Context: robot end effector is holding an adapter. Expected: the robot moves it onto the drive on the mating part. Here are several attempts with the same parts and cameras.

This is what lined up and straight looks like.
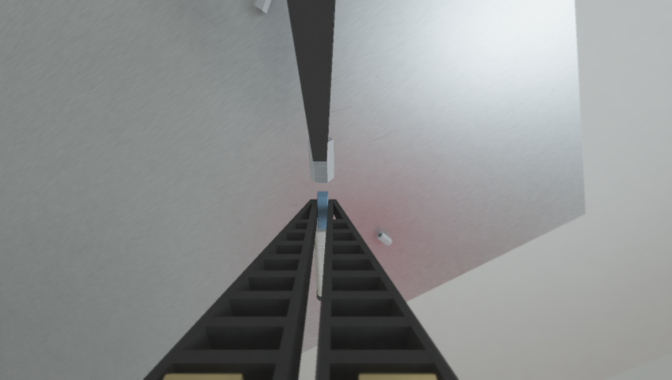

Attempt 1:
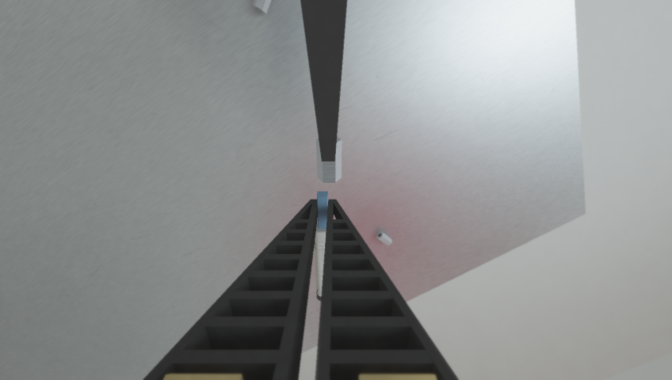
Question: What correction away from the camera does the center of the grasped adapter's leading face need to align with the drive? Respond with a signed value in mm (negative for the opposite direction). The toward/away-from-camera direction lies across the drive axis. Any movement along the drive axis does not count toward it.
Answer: -0.4
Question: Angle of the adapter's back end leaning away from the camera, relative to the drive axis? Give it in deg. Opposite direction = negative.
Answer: 0
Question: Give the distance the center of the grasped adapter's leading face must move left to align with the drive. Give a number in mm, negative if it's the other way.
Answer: 4.3
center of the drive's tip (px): (322, 193)

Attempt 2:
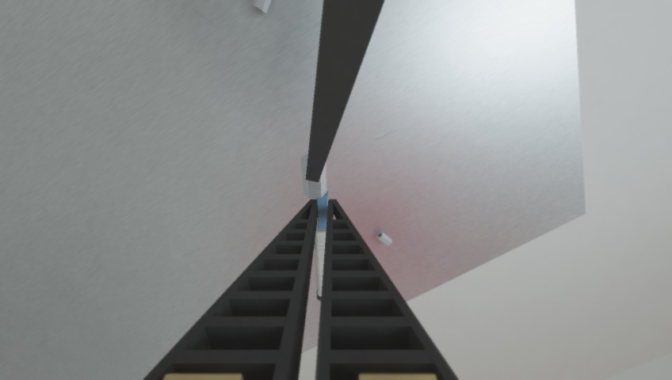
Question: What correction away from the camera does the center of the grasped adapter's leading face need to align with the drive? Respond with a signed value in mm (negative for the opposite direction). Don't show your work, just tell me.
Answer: -0.8
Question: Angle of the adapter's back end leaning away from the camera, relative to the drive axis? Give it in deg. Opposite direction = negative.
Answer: -1
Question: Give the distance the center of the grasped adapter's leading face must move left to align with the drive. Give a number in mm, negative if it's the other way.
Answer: -4.3
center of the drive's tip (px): (322, 193)

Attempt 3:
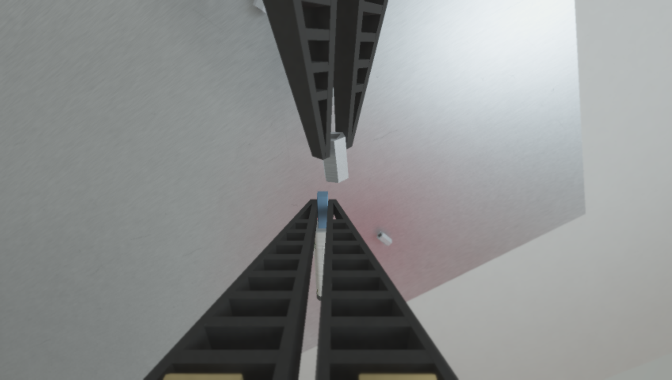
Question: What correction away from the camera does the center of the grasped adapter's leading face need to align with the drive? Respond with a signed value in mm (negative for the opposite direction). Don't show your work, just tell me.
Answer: 7.5
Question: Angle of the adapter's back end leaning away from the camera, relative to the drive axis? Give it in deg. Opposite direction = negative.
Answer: -2
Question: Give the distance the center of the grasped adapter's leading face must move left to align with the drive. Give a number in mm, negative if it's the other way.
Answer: 8.0
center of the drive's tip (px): (322, 193)

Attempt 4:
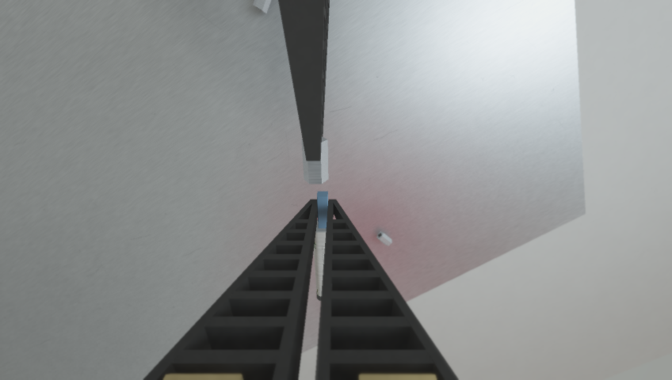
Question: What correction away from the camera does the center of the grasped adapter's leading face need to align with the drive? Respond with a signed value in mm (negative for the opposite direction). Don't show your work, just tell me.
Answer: 2.5
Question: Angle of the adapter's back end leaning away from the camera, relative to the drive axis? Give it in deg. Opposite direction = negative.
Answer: 3
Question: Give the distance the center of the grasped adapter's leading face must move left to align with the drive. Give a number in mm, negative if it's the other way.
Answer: -3.3
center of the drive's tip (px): (322, 193)

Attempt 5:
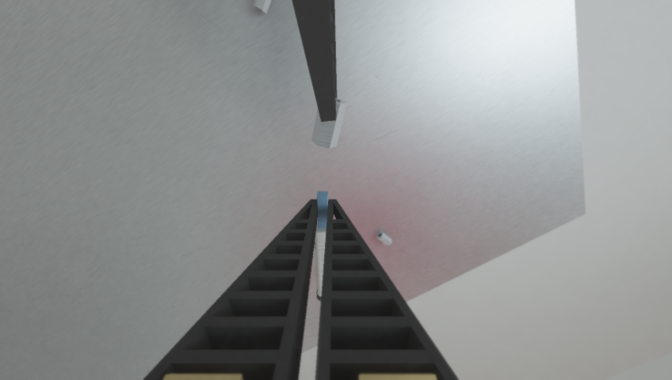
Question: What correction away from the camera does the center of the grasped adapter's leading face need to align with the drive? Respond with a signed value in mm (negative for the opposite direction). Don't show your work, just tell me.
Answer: -0.6
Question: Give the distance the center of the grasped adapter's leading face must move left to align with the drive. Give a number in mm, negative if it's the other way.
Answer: 1.7
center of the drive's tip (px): (322, 193)

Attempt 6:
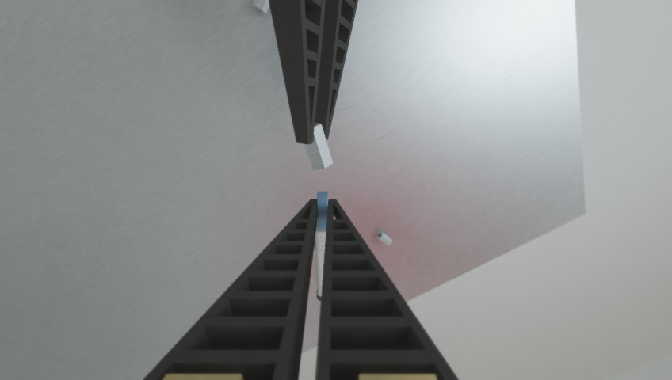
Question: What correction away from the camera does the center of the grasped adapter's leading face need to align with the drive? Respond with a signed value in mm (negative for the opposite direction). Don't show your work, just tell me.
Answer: -3.6
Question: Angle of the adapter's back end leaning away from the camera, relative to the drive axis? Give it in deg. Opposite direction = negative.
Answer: 6
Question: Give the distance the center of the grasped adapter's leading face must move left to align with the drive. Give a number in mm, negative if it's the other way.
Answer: 0.2
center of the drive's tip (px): (322, 193)

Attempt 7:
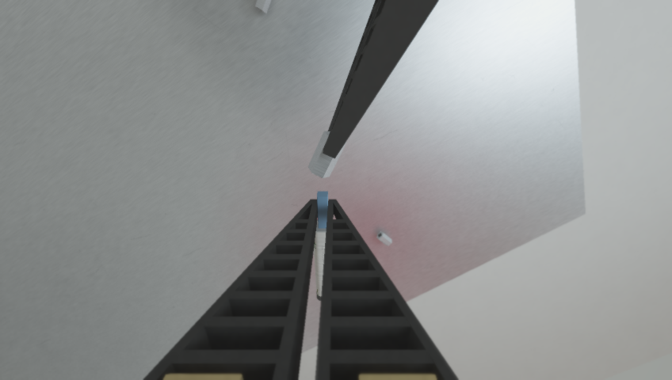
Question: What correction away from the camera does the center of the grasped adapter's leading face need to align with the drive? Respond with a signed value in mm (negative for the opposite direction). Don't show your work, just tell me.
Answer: -3.1
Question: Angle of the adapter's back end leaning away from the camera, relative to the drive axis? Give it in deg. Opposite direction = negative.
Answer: 1
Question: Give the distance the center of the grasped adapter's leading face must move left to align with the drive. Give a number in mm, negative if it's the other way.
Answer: -1.8
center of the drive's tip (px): (322, 193)
